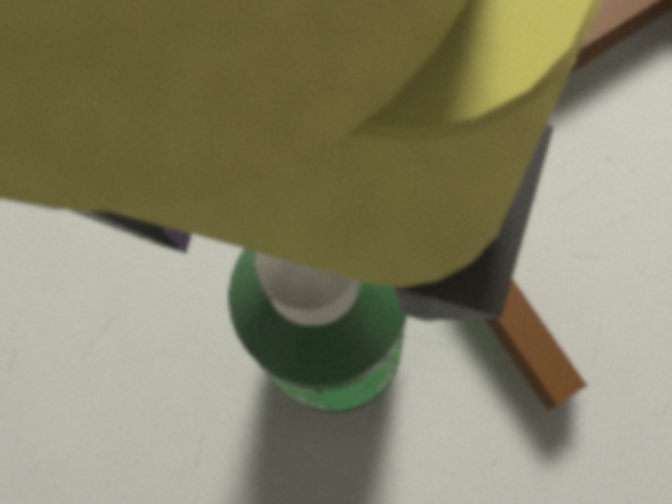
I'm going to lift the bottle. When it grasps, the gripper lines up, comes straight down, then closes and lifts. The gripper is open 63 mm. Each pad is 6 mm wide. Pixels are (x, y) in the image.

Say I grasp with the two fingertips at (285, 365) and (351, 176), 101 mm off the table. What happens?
It's held firmly, and lifts cleanly.
